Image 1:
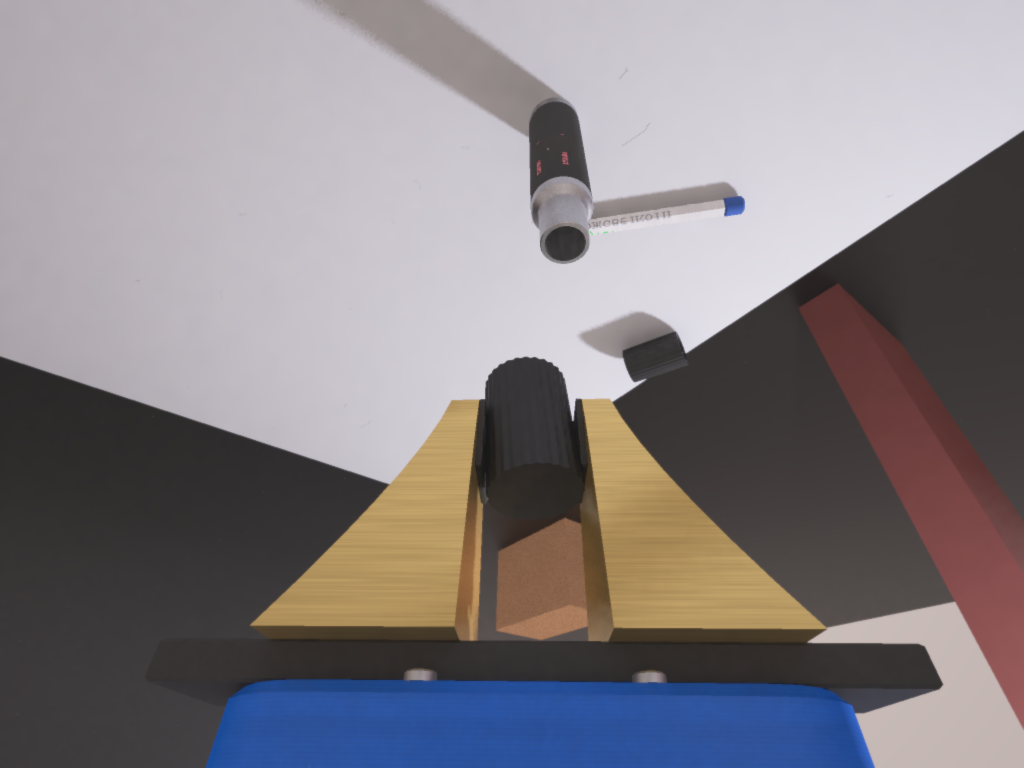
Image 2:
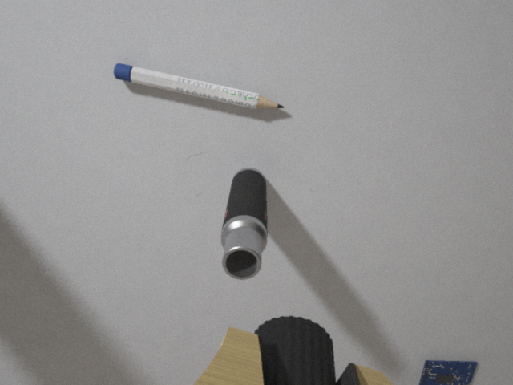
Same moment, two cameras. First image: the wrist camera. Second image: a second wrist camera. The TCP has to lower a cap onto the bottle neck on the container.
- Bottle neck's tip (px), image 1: (565, 244)
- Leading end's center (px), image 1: (525, 387)
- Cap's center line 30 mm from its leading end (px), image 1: (535, 486)
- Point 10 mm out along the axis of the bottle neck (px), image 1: (567, 265)
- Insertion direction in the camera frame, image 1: [0.01, -0.76, 0.65]
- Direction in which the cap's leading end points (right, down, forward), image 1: [-0.05, -0.67, 0.74]
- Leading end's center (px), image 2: (292, 344)
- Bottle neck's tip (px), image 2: (241, 264)
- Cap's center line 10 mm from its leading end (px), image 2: (290, 381)
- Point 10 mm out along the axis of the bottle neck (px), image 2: (240, 280)
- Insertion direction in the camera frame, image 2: [0.02, -0.39, 0.92]
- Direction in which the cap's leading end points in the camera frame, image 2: [0.12, -0.47, 0.87]
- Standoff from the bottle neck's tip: 44.5 mm
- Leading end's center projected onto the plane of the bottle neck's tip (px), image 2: (282, 249)
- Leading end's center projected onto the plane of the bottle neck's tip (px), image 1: (524, 275)
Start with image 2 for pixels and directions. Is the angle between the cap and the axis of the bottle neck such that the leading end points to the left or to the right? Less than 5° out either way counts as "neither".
Right
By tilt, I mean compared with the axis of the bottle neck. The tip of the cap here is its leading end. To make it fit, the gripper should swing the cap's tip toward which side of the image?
Left
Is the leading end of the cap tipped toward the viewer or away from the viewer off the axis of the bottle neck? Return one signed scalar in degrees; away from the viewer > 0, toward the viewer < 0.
-5
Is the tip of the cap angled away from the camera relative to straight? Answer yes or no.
no
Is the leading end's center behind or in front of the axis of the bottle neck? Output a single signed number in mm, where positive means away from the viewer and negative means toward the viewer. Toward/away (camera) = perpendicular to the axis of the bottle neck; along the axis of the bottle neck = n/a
-6.4
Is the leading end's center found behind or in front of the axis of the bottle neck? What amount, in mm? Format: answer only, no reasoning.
In front, 6.4 mm
